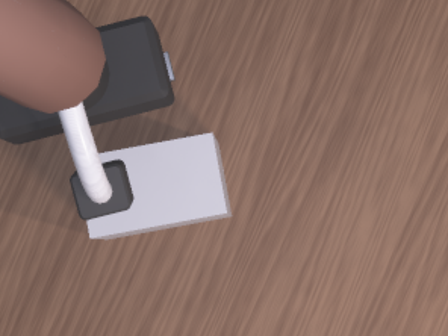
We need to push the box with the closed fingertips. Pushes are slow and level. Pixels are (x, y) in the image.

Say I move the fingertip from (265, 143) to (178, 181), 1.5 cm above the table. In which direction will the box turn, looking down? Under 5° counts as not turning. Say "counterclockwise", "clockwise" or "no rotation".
no rotation
